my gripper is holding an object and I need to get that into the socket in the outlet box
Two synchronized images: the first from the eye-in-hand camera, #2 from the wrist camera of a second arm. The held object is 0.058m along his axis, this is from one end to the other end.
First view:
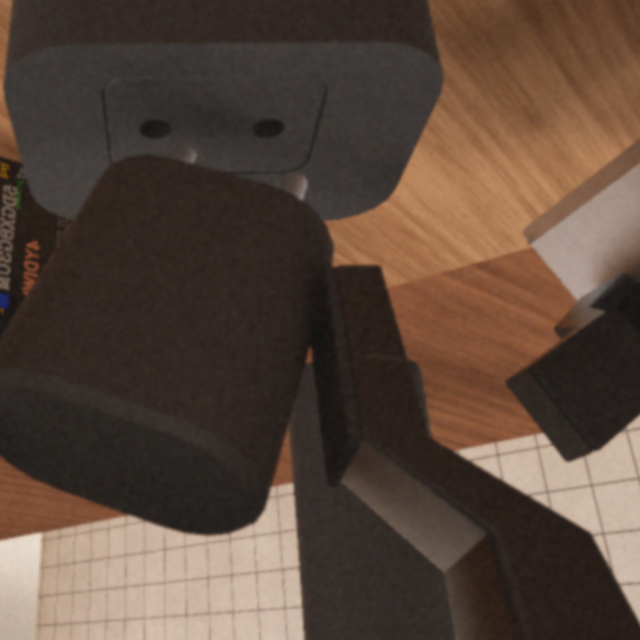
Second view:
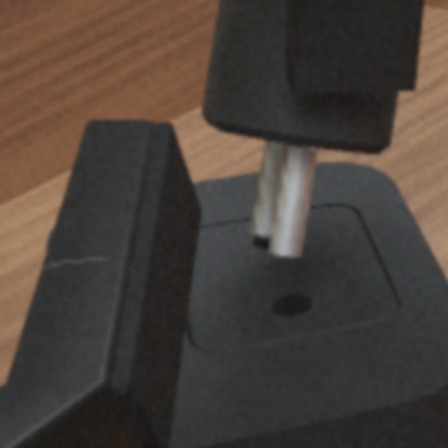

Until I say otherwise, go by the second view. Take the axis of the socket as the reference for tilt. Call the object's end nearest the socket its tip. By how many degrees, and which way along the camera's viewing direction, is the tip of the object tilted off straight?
22° toward the camera
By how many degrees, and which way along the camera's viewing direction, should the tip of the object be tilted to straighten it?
22° away from the camera
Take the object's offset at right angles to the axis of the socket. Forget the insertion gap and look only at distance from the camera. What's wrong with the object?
Too close to the camera.
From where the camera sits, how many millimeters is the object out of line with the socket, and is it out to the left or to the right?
1 mm, to the left
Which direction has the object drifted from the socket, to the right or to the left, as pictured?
It has drifted to the left.
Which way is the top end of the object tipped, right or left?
It's tipped right.
